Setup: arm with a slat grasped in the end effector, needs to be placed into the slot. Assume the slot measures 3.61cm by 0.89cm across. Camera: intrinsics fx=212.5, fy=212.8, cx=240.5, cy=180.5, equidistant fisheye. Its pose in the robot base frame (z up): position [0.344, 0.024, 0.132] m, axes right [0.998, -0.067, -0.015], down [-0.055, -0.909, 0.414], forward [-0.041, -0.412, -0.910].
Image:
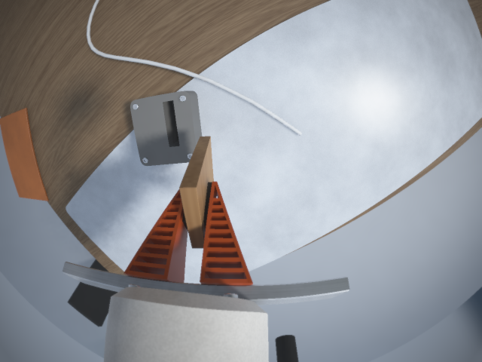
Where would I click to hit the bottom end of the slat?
(207, 160)
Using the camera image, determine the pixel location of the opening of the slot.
(171, 124)
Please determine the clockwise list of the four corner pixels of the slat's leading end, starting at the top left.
(200, 136), (210, 135), (214, 183), (204, 183)
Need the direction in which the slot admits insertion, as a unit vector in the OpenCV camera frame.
[0.01, -0.41, 0.91]
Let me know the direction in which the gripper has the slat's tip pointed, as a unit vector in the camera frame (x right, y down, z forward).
[-0.04, -0.51, 0.86]
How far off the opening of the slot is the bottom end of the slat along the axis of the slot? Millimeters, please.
26.8 mm
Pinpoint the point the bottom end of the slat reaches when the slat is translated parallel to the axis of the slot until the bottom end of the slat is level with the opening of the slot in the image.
(212, 149)
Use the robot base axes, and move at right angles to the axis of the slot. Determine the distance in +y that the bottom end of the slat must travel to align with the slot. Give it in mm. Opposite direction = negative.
23.1
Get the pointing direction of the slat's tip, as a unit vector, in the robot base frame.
[-0.04, 0.11, -0.99]
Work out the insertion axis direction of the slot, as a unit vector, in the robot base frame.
[0.00, 0.00, -1.00]
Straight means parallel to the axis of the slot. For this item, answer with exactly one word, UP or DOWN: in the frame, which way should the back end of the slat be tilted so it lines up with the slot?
UP
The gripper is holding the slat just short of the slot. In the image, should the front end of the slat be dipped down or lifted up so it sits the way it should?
down
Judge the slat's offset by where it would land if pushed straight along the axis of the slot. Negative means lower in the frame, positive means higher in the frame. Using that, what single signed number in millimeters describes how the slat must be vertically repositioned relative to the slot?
+21.0 mm
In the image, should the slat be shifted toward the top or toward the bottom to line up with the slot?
Toward the top
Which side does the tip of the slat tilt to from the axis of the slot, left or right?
left
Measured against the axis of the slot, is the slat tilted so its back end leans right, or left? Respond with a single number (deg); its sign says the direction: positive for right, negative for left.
3
